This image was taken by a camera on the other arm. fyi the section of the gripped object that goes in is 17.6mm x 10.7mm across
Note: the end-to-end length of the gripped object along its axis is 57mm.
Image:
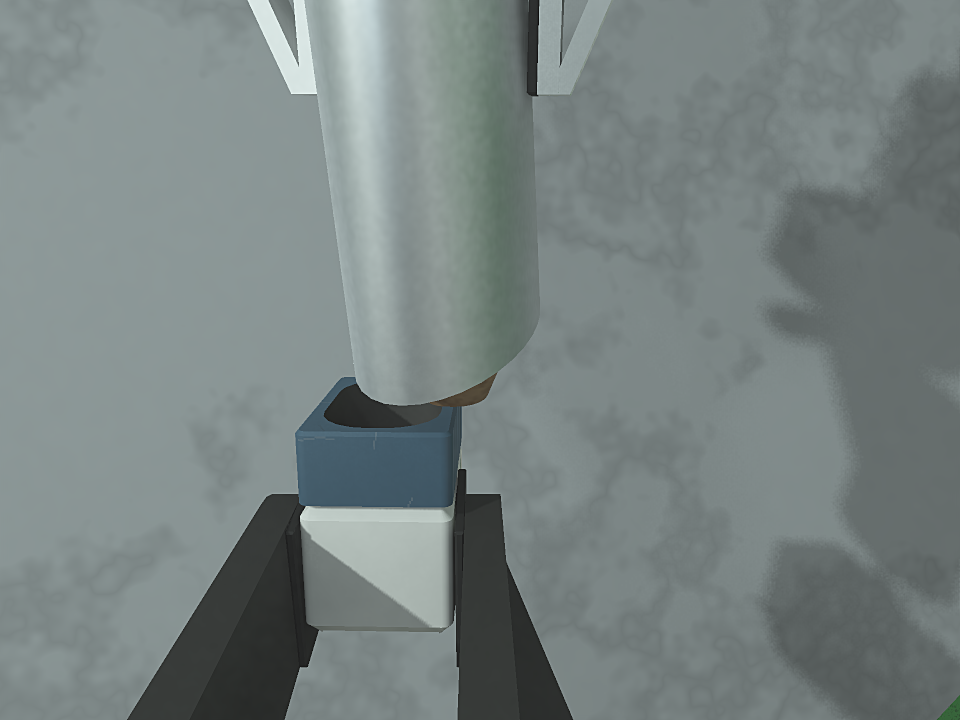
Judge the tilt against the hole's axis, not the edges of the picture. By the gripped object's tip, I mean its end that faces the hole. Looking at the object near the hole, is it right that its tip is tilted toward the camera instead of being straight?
No

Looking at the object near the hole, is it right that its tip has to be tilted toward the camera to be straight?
Yes

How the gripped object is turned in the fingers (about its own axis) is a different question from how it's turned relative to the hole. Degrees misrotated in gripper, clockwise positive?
+3°

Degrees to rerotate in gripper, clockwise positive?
-3°

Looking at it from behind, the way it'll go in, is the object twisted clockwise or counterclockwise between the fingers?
clockwise

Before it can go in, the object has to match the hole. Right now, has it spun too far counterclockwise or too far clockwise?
clockwise

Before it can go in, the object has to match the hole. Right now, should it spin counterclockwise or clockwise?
counterclockwise

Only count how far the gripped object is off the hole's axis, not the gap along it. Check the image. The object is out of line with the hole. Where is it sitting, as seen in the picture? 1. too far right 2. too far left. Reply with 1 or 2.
1

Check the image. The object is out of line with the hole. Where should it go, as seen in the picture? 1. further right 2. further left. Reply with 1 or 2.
2

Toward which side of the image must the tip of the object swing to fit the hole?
Left

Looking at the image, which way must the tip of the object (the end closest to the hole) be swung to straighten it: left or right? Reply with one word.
left

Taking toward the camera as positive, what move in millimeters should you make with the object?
-5.5 mm
